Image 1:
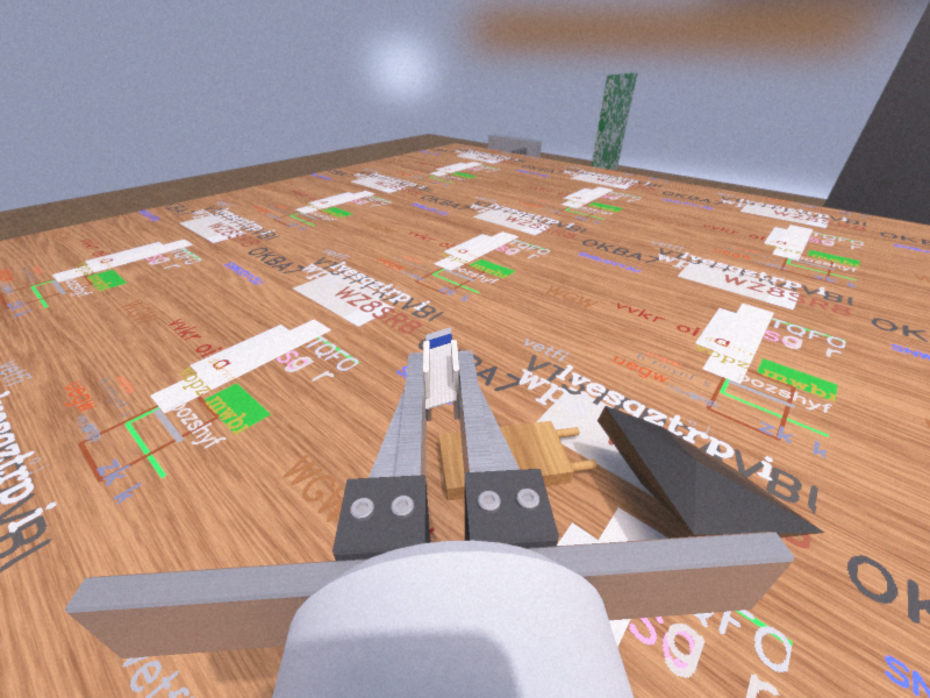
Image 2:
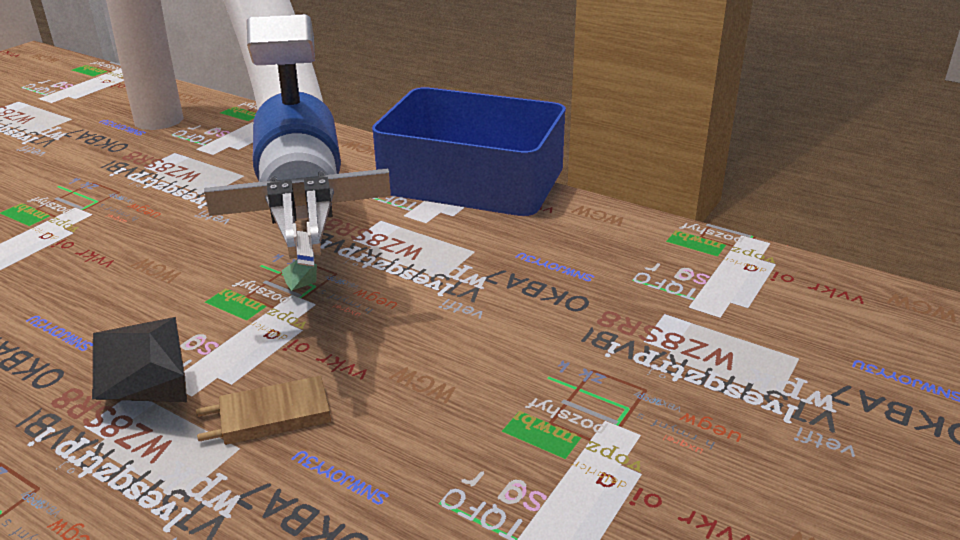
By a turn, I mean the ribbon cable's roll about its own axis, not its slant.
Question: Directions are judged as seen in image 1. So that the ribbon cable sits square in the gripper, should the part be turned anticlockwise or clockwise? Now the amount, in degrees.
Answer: Clockwise, 18°

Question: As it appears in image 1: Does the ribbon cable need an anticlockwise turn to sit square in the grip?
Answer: No
